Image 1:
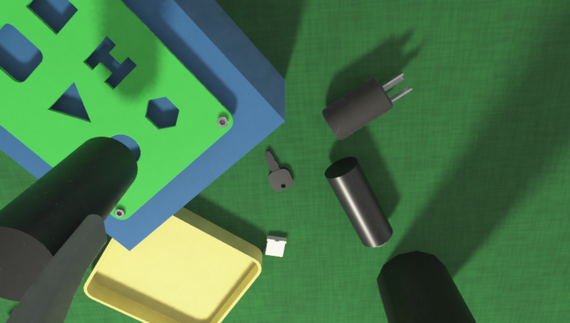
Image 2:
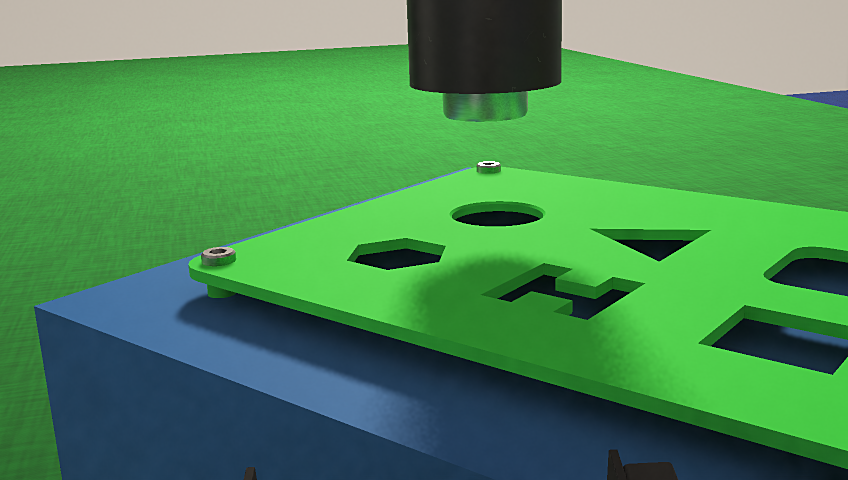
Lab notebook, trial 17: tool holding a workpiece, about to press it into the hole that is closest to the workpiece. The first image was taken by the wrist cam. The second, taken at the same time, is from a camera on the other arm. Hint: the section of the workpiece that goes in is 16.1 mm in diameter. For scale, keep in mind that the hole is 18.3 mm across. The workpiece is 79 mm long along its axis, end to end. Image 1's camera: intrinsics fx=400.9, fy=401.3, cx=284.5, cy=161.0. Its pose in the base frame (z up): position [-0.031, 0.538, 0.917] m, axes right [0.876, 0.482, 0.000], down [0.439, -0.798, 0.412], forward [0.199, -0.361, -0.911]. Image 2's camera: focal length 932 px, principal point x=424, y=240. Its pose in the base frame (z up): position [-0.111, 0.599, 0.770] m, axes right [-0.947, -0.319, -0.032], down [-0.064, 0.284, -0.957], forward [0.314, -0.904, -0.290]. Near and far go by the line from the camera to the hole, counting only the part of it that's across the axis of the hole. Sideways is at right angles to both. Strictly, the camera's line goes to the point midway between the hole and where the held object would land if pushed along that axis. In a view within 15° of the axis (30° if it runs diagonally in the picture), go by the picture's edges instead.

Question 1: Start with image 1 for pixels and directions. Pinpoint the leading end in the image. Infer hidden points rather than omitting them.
x=112, y=159
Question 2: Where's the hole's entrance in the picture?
x=122, y=150
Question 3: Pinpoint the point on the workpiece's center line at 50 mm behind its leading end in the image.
x=58, y=215
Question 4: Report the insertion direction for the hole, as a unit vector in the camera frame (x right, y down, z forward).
[0.00, -0.41, 0.91]
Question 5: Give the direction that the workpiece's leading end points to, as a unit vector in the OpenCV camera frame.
[0.00, -0.41, 0.91]
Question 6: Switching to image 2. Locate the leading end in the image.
x=485, y=114
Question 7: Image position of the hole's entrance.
x=497, y=213
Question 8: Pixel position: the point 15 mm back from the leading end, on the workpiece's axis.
x=484, y=34
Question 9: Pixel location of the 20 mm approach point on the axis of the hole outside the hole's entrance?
x=496, y=113
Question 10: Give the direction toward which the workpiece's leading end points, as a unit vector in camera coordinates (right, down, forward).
[0.03, 0.96, 0.29]
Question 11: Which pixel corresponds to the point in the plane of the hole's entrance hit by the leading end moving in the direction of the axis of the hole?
x=486, y=219
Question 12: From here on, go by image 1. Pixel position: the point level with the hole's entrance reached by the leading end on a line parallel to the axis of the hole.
x=127, y=143
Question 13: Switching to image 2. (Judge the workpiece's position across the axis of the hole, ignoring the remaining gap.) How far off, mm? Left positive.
2.1 mm
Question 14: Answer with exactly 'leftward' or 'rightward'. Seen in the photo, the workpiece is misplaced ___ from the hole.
leftward
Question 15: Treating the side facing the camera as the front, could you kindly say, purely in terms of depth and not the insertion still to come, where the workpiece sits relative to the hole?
In front of it
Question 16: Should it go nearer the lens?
No
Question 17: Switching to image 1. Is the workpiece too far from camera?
No
